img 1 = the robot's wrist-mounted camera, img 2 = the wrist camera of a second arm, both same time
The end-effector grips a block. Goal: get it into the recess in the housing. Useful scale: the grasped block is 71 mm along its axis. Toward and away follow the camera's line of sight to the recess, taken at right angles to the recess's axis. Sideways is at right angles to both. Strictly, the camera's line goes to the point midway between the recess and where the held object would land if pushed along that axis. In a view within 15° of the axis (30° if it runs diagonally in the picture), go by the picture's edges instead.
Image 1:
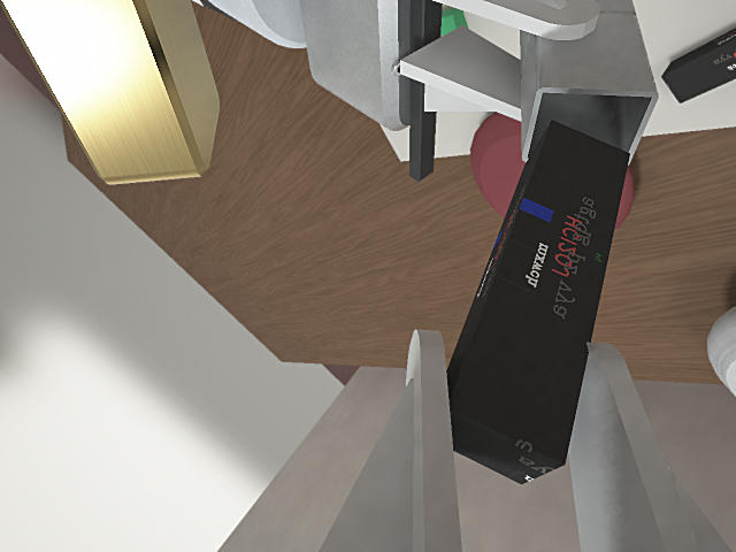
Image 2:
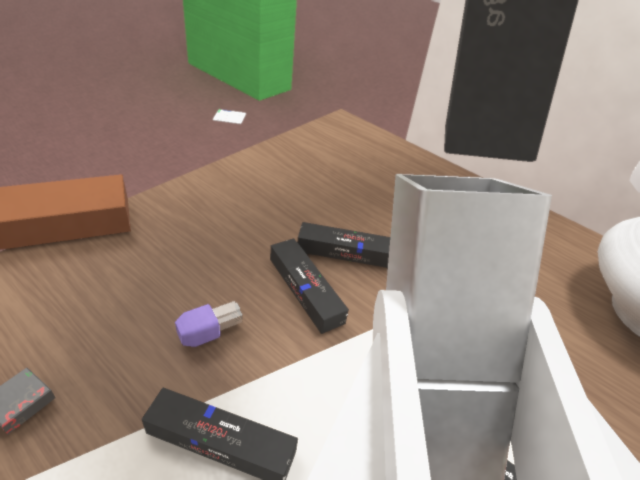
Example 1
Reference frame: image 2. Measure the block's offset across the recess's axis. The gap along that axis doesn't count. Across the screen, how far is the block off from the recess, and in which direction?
2.7 mm to the right
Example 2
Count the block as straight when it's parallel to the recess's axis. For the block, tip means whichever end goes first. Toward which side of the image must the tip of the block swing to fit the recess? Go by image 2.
Right
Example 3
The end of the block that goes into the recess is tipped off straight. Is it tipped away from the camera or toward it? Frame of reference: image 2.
away
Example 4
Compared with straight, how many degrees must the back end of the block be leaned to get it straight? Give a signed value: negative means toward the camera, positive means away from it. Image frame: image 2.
+14°
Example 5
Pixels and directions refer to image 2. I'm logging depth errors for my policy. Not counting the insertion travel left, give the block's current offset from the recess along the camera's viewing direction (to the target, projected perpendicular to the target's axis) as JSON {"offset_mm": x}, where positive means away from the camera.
{"offset_mm": -1.3}
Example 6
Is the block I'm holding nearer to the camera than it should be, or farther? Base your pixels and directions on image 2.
It's nearer than it should be.
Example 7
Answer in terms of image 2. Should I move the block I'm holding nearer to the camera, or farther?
I should move it farther.
